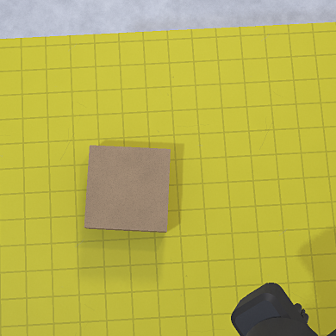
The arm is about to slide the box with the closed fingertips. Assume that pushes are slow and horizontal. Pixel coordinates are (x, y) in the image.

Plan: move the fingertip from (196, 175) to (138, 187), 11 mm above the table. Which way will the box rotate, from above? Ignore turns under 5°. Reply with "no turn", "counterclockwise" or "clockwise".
no turn

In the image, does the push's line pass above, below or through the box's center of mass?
Through it
